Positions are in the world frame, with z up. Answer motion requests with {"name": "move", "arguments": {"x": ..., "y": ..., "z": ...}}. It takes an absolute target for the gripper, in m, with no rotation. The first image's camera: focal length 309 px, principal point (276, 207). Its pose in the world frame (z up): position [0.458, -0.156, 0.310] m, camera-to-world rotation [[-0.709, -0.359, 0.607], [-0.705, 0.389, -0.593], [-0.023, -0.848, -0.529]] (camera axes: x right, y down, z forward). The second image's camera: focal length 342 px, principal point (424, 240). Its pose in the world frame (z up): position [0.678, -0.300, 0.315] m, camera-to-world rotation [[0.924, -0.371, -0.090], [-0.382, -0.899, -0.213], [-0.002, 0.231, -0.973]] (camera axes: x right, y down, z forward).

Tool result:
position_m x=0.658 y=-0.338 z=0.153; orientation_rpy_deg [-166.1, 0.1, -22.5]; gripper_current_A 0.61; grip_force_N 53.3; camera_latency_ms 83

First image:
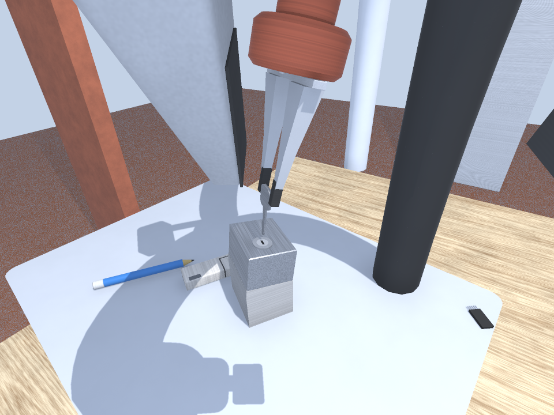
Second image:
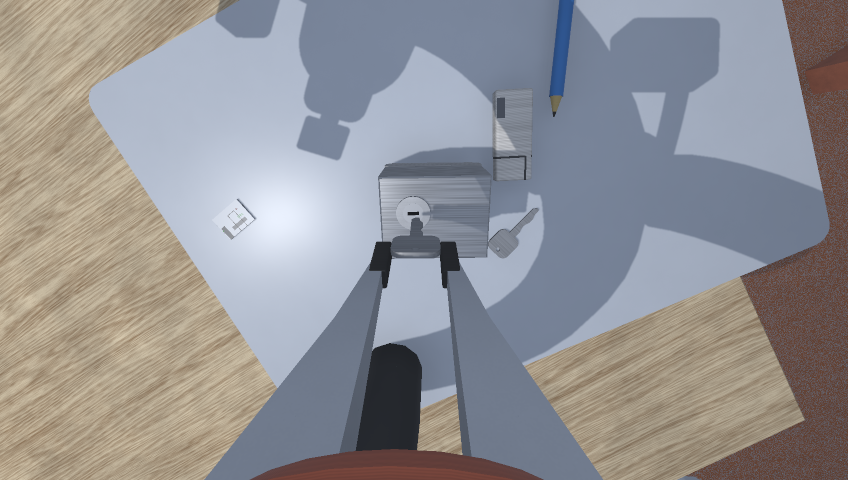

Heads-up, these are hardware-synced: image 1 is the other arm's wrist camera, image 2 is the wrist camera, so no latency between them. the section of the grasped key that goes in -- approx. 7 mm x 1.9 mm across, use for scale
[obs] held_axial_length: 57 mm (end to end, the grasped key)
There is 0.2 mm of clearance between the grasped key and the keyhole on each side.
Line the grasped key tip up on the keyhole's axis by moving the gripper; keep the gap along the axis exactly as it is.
{"name": "move", "arguments": {"x": 0.656, "y": -0.336, "z": 0.153}}
